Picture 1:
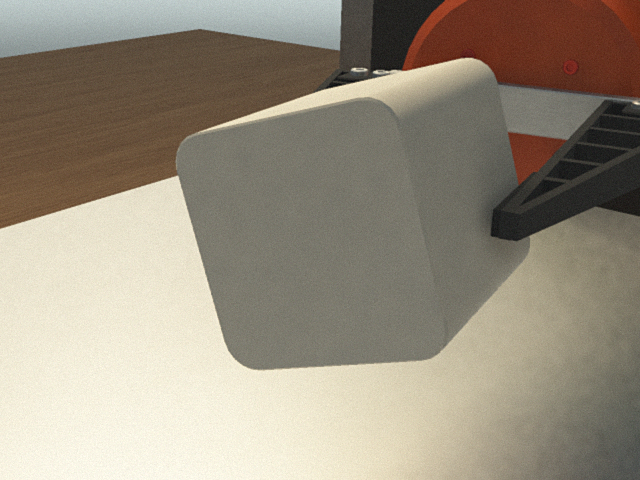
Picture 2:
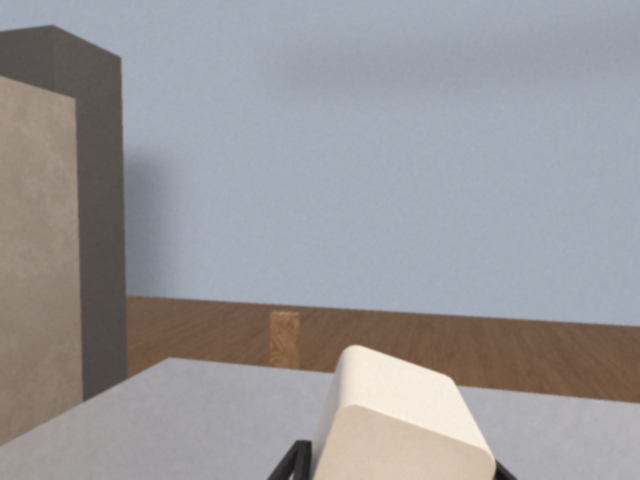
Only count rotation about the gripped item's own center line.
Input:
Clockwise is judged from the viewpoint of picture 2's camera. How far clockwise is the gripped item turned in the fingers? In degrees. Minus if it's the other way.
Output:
18.0
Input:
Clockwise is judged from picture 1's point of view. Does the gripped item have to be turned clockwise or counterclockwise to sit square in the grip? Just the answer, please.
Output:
Clockwise
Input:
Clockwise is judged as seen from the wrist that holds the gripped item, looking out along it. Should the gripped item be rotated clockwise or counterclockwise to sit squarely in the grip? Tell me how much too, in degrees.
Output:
Counterclockwise, 18.0 degrees
